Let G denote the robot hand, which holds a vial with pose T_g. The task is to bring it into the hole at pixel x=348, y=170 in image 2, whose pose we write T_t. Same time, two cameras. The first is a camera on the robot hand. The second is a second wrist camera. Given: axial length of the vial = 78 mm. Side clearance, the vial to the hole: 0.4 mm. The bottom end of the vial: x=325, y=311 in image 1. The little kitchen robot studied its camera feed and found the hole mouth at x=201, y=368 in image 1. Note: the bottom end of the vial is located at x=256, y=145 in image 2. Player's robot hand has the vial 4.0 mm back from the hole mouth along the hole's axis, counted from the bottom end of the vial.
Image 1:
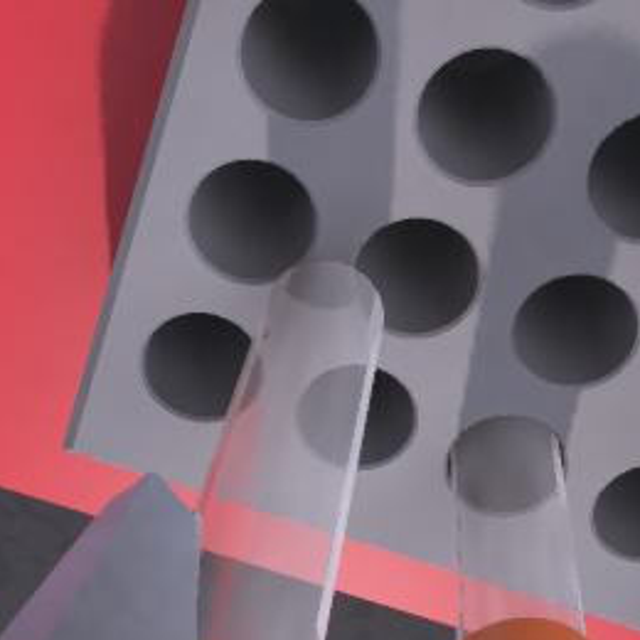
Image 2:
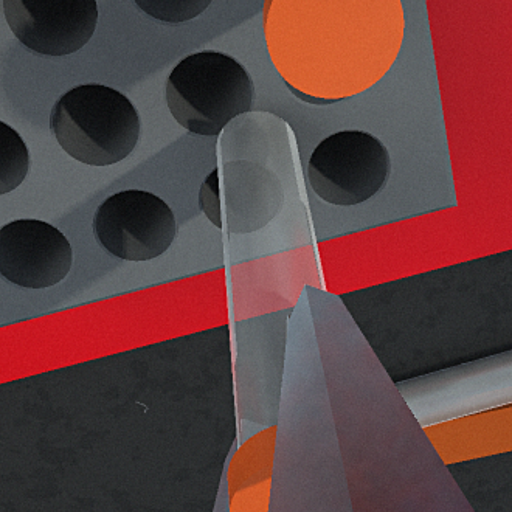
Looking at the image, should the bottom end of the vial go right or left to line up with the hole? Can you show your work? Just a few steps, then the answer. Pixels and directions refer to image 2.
Tip at x=256, y=145, hole at x=348, y=170
Gap along the axis ≈ 4.0 mm
Pushed straight in, it lands at x=254, y=135
Its miss has a component of 81.7 px left
Scale that way ≈ 5.93 px/mm
Offset = 81.7 / 5.93 = 13.8 mm
=> right
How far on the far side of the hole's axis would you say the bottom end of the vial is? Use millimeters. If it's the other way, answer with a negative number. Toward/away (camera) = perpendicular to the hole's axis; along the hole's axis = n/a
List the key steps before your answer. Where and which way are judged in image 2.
Image 2: tip at x=256, y=145, hole at x=348, y=170
Image 1: tip at x=325, y=311, hole at x=201, y=368
Let g be the gap along the axis, d the offset away from image 2's camera, and s the offset to the right in image 2
s ≈ -13.8 mm
In image 2 it looks -8.8 mm out along the axis: 0.44 g + 0.89 d + 0.08 s = -8.8
In image 1 it looks -9.1 mm out along the axis: 0.5 g - 0.07 d + 0.86 s = -9.1
Solving: g = 4.0 mm, d = -10.6 mm
=> -10.6
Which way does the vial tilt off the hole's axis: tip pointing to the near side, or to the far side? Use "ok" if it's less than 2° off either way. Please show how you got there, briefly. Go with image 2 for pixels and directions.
If it were straight, the vial would be seen about 24° from end-on
It's seen about 28° from end-on
Its tail end leans 28 - 24 = 4° to the far side, so its tip points to the near side
=> near side
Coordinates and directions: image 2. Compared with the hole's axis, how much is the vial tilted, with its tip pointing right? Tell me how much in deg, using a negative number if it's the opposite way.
1
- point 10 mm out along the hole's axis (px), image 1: x=191, y=412
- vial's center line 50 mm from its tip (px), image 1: x=257, y=568
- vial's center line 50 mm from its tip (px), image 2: x=282, y=338
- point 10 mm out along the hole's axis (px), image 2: x=357, y=196
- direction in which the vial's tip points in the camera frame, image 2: [-0.10, -0.66, 0.75]
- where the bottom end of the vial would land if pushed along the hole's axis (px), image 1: x=327, y=295
